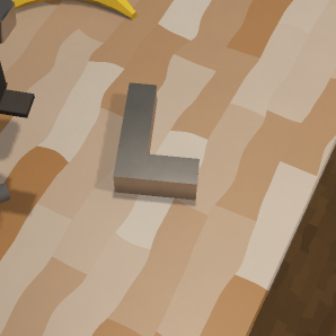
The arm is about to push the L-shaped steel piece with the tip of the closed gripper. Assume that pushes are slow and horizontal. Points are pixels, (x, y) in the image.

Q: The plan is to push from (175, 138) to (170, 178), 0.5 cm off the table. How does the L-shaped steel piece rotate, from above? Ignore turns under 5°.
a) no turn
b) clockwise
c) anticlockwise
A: b

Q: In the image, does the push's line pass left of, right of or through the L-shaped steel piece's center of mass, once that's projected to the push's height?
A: Right of it

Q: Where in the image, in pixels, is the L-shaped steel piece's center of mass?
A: (146, 149)

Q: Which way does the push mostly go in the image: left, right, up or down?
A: down
